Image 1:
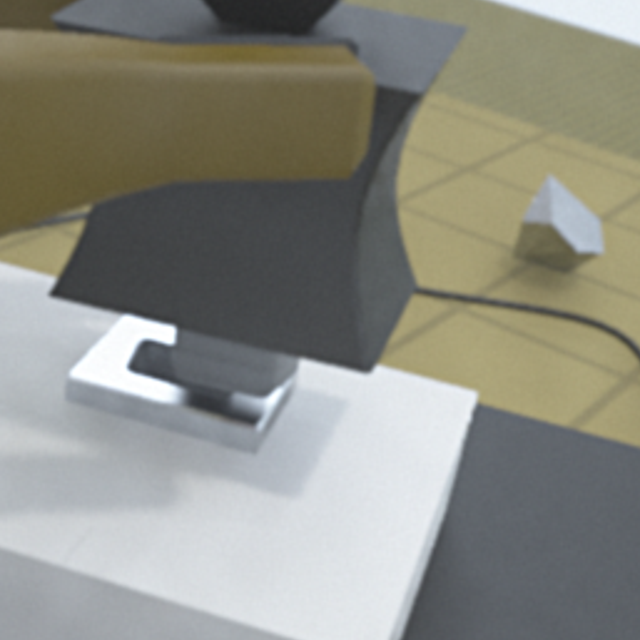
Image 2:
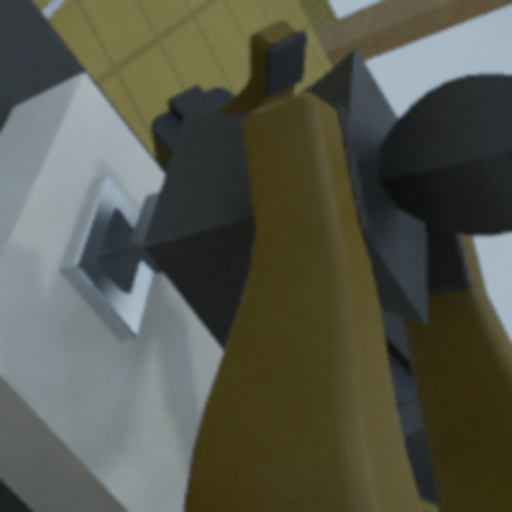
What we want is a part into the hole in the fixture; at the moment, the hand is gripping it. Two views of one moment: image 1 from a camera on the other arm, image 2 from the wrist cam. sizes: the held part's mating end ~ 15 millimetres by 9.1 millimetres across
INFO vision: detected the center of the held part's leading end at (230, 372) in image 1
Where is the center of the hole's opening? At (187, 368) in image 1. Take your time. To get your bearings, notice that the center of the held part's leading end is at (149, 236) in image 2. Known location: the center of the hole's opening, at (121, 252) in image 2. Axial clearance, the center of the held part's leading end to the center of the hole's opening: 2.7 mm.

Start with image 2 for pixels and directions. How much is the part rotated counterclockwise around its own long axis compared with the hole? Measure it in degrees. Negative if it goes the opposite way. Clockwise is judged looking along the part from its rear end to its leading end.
0
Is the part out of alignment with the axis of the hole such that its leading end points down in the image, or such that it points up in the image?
up
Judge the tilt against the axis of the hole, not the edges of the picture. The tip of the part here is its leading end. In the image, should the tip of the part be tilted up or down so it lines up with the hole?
down
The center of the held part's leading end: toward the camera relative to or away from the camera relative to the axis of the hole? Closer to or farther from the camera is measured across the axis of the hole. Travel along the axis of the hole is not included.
away
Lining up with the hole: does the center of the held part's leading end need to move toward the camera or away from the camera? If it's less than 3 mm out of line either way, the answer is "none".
toward
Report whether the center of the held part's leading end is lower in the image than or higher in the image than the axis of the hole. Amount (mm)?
1.4 mm higher
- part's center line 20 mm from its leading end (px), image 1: (247, 215)
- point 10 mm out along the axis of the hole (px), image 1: (197, 295)
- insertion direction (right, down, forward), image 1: [-0.13, 0.80, 0.59]
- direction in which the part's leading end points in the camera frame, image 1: [-0.10, 0.79, 0.60]
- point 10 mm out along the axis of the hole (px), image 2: (170, 238)
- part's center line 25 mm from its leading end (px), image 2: (283, 202)
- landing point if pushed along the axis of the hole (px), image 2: (137, 240)
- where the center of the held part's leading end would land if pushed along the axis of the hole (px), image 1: (227, 391)
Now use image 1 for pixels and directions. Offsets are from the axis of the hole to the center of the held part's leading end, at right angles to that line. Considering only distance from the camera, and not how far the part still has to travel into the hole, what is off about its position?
It is too close to the camera
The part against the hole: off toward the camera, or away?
toward the camera
